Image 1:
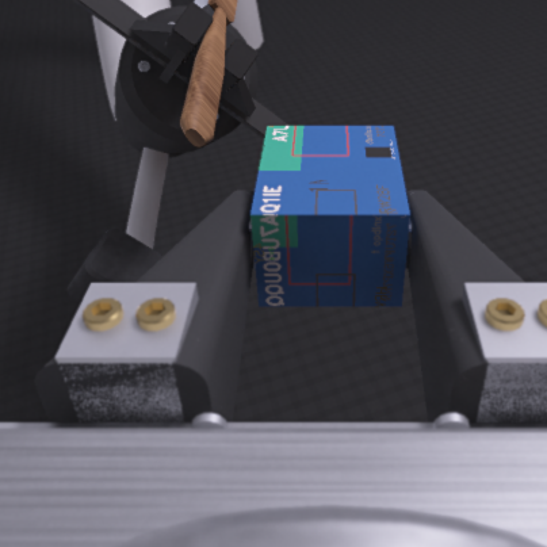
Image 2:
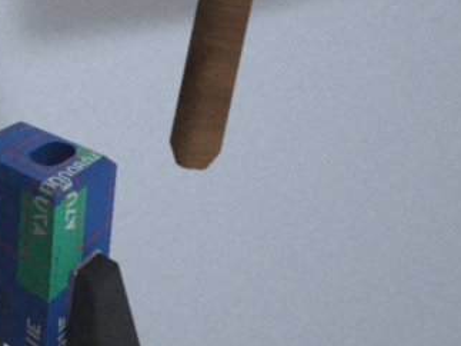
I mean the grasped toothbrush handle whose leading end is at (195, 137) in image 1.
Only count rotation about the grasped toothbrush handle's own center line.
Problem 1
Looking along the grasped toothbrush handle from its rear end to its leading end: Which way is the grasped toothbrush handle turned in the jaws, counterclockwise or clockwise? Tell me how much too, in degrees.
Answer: counterclockwise, 21°

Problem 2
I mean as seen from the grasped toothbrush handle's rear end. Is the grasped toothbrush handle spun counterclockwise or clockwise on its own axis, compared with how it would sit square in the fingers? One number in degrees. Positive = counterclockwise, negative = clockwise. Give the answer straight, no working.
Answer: 21

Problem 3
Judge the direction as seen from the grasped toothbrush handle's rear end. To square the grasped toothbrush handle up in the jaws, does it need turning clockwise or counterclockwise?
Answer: clockwise
